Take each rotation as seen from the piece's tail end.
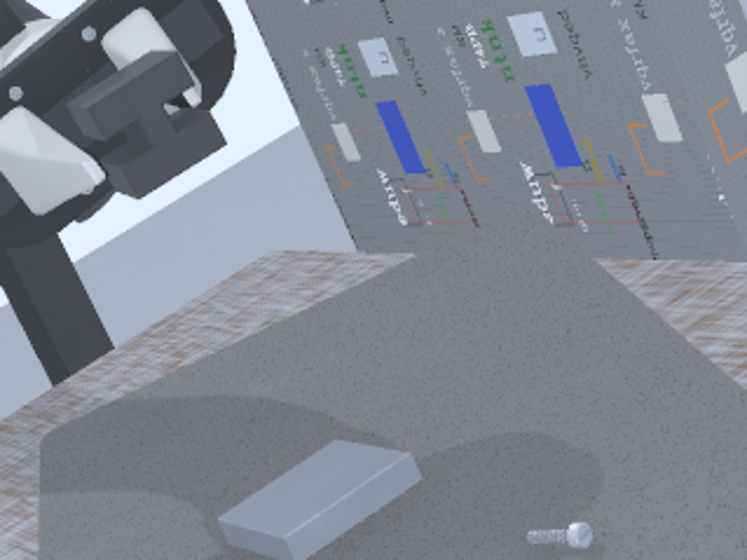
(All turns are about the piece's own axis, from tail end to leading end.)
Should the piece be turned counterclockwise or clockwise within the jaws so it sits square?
Clockwise
